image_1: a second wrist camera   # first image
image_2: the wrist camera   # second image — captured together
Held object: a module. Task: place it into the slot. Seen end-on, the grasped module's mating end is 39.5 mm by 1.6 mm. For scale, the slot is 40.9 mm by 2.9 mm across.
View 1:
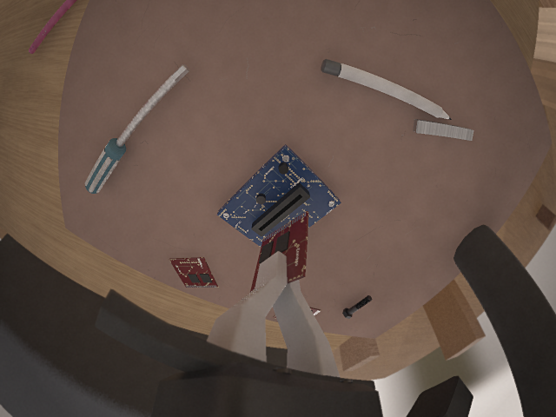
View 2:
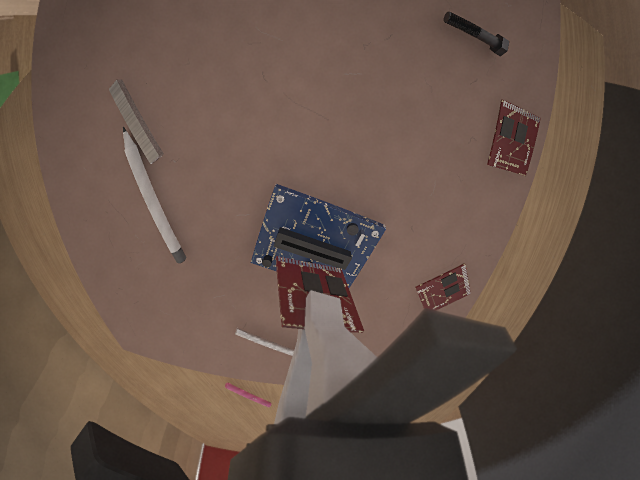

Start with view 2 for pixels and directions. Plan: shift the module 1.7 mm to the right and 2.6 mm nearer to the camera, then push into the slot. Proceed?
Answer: No. That move goes the wrong way. Tilt the module's tail end 11 degrees to the left and 3 degrees nearer to the camera, pivoting on its leading end. Shift the module 1.7 mm to the right and 2.6 mm further from the camera. Then push it straight in.
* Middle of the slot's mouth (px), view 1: (279, 213)
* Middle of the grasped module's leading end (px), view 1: (284, 226)
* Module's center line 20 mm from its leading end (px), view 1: (280, 250)
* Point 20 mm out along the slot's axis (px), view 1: (279, 231)
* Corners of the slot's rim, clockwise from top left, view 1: (258, 229), (299, 194), (302, 196), (261, 231)
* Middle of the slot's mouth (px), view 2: (313, 252)
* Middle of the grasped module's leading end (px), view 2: (309, 263)
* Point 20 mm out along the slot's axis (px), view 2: (312, 273)
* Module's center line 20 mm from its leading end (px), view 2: (316, 289)
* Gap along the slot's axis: 14.9 mm
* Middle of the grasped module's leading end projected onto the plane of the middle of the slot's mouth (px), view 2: (310, 248)
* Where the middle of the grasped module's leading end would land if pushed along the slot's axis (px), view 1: (283, 213)
